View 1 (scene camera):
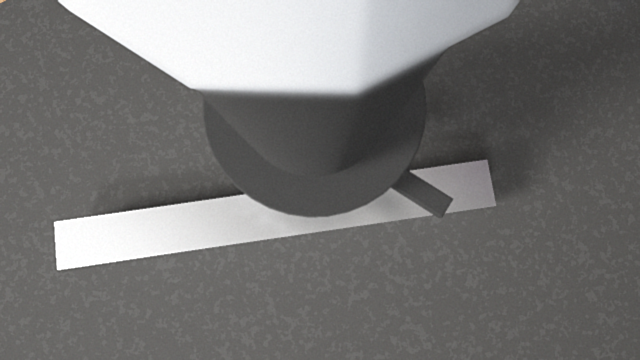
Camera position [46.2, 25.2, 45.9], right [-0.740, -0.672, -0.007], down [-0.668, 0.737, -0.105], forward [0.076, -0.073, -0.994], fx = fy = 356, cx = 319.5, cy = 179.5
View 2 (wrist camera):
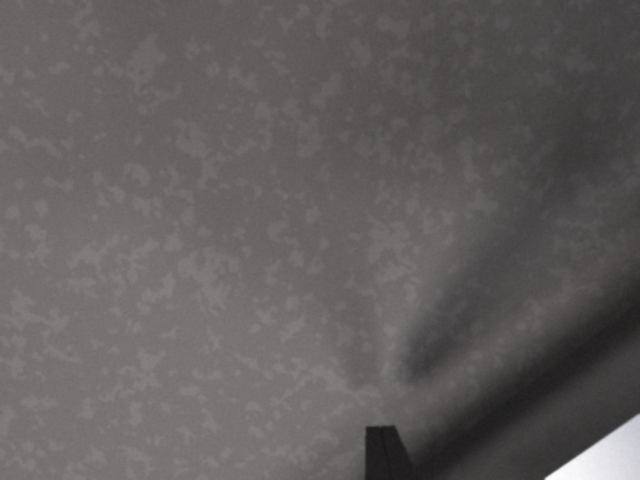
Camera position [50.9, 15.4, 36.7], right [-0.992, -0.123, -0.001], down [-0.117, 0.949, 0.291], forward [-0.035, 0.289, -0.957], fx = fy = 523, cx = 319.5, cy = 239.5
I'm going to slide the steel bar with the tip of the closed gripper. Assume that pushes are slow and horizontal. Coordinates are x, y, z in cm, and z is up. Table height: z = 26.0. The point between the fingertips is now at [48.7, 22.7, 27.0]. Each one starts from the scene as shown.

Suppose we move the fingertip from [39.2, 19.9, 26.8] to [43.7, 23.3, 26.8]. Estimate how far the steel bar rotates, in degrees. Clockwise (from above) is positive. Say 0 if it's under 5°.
0

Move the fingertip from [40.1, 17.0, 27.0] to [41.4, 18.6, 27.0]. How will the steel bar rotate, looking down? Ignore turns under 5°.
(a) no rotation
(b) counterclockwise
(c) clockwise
a

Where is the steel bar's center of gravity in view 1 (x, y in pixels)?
[278, 214]

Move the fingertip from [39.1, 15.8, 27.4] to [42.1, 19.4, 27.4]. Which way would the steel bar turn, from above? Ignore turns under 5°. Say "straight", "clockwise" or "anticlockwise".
straight
